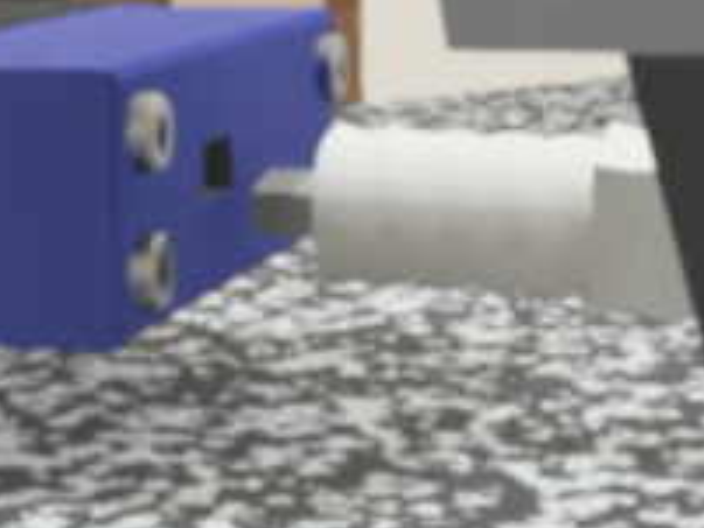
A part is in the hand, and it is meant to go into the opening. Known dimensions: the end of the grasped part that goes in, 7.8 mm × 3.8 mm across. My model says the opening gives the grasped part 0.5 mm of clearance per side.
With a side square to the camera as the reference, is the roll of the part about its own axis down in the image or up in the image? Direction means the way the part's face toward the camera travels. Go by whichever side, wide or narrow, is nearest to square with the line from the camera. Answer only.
down

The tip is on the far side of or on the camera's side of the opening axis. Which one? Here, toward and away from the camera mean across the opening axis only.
far side

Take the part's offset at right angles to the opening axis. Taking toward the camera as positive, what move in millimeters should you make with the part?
3.9 mm

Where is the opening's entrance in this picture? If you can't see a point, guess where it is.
(218, 166)

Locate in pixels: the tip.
(260, 201)

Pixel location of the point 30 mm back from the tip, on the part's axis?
(612, 218)

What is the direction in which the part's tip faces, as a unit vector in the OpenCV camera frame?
[-0.97, -0.03, 0.25]

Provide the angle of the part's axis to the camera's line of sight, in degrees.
78°

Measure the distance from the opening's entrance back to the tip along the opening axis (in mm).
2.8 mm

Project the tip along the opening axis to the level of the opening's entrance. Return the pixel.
(229, 200)

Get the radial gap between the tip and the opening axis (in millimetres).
4.8 mm
